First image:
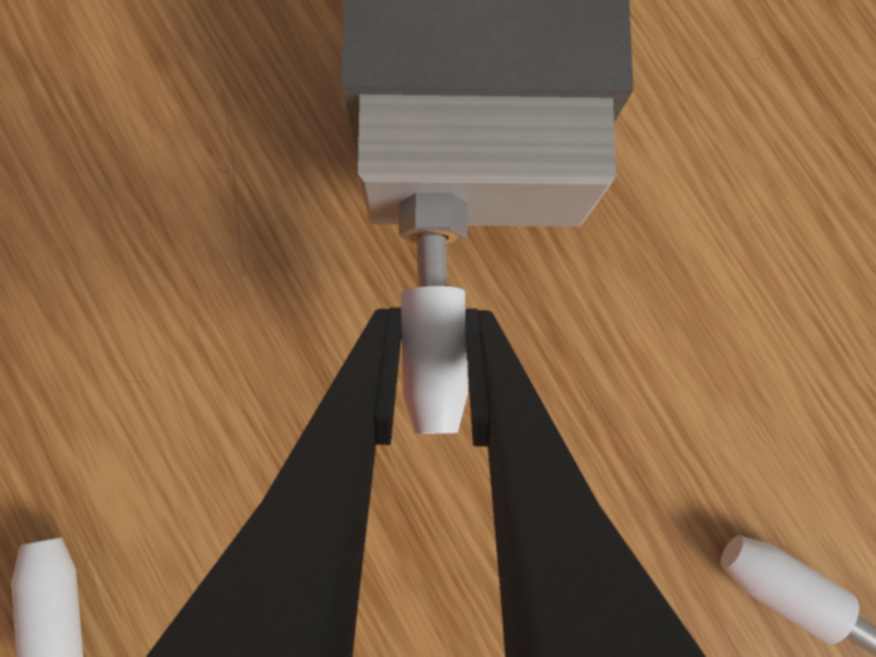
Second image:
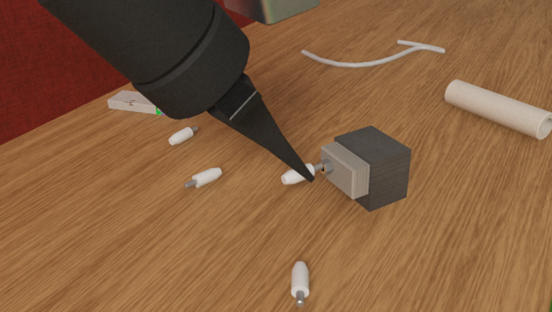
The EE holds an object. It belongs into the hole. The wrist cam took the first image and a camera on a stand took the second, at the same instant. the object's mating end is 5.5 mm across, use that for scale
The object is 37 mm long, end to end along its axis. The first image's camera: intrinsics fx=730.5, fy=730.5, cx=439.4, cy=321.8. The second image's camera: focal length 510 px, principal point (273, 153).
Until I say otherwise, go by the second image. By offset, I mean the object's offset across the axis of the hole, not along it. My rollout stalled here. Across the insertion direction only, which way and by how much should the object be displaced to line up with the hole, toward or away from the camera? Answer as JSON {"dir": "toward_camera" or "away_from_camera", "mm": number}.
{"dir": "away_from_camera", "mm": 1}
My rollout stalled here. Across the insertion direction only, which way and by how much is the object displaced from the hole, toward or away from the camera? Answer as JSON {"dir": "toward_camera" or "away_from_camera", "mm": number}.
{"dir": "toward_camera", "mm": 1}
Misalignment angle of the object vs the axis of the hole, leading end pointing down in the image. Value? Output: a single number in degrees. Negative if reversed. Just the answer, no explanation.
-1.4
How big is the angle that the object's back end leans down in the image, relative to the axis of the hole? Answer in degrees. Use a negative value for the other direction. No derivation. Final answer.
1.4
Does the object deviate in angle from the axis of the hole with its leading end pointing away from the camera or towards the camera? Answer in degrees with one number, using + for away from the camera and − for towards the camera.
0.9
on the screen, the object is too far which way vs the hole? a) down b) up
b
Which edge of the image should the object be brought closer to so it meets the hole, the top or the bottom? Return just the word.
bottom
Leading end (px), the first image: (431, 235)
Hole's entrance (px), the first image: (433, 237)
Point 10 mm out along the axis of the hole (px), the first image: (432, 289)
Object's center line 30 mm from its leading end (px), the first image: (435, 396)
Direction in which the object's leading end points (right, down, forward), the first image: [-0.02, -0.99, 0.16]
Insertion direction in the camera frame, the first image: [0.00, -0.99, 0.17]
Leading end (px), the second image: (321, 165)
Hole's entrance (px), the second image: (322, 168)
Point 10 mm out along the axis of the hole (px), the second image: (311, 171)
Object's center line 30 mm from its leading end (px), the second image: (290, 177)
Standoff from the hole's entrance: 0 mm
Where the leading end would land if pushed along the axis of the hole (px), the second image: (322, 165)
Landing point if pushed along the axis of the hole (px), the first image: (431, 234)
